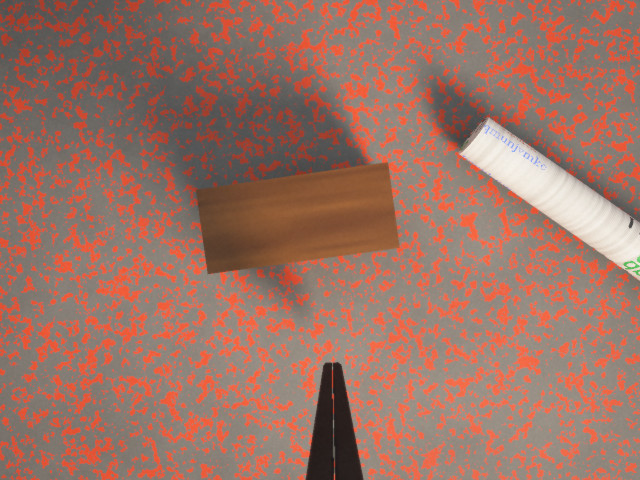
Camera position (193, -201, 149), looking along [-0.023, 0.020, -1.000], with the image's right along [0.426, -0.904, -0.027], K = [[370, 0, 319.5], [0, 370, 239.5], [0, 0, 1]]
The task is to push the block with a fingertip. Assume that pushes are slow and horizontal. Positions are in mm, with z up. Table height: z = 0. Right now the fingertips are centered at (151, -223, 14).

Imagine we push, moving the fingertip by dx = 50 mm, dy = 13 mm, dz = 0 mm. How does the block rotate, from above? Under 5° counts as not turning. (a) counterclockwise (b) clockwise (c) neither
a

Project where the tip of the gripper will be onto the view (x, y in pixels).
(359, 227)

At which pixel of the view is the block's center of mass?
(300, 220)
